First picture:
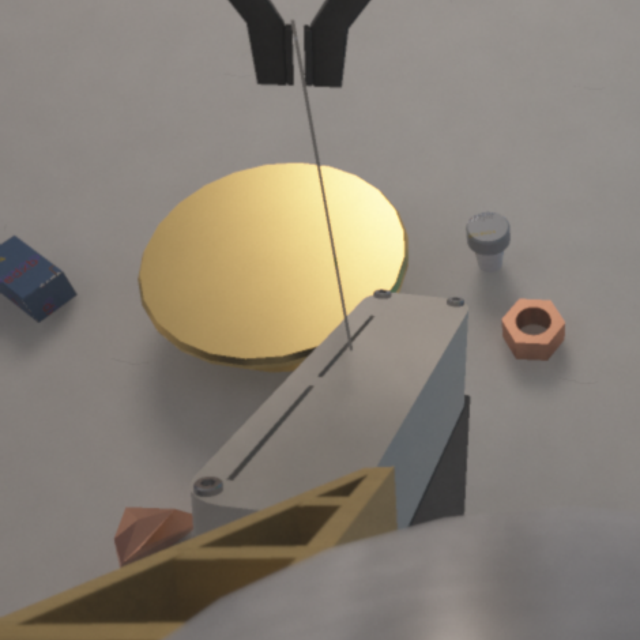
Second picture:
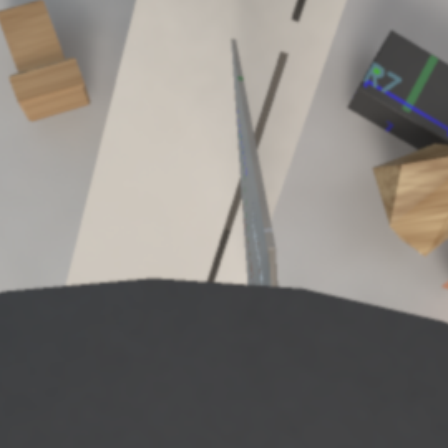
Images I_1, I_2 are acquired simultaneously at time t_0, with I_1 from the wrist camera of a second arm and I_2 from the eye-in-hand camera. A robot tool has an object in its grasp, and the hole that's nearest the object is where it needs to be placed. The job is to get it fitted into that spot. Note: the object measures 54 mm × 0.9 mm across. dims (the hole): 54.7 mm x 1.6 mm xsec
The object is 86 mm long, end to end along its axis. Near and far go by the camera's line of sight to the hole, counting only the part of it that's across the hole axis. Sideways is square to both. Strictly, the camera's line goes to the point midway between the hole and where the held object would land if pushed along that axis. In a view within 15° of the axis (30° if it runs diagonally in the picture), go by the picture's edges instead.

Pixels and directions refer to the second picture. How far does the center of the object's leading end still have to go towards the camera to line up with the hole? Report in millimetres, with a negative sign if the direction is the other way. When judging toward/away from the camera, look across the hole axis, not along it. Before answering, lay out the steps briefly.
The second picture: leading end at [242, 175], hole at [244, 177]
The first picture: leading end at [346, 322], hole at [348, 343]
Let g be the gap along the axis, d the offset away from the second picture's camera, and s the offset to the right in the second picture
s ≈ -0.4 mm
In the second picture it looks -0.3 mm out along the axis: 0.35 g + 0.94 d = -0.3
In the first picture it looks 6.3 mm out along the axis: 0.93 g + 0.34 d + 0.11 s = 6.3
Solving: g = 8.0 mm, d = -3.3 mm
So: -3.3
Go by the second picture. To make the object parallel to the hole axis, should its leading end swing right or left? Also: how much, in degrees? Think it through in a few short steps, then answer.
Leading end at [242, 175]
30 mm back along its center line: [252, 242]
If it were straight, that would be at [222, 234]
The difference has a component of 30.4 px right
At about 5.97 px/mm, that's 30.4 / 5.97 = 5.1 mm
Its back end leans asin(5.1 / 30) = 10° that way, so its leading end points left
So: 10° right
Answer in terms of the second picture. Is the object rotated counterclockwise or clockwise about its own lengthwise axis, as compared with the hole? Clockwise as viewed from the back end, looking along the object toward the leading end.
Counterclockwise
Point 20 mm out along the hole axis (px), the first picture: [348, 281]
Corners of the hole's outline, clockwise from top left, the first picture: [370, 316], [374, 316], [323, 376], [317, 375]
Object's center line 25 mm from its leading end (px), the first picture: [332, 241]
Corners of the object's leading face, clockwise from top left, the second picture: [231, 46], [236, 46], [252, 288], [247, 288]
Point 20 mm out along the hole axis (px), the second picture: [232, 213]
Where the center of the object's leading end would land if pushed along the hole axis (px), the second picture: [246, 163]
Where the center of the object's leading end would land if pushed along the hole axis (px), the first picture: [346, 347]
